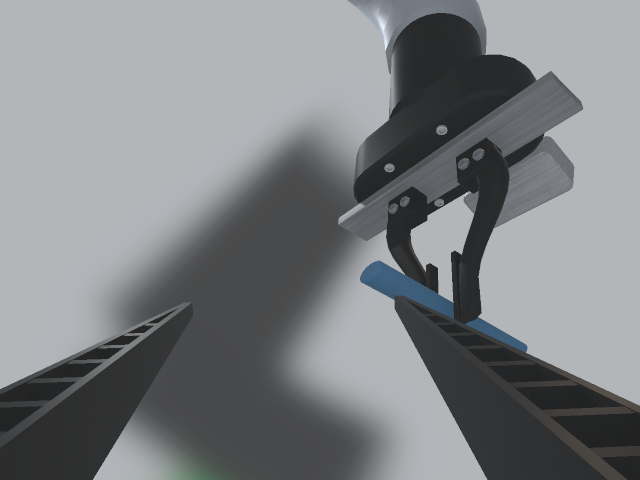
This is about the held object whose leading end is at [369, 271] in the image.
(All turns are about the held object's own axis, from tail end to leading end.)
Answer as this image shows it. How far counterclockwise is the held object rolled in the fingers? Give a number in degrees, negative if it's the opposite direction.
13

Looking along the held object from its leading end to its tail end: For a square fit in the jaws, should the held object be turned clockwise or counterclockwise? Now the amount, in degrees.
Clockwise, 13°

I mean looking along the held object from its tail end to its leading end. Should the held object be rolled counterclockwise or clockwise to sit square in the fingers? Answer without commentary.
Counterclockwise

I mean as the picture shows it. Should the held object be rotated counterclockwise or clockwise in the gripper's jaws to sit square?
Clockwise
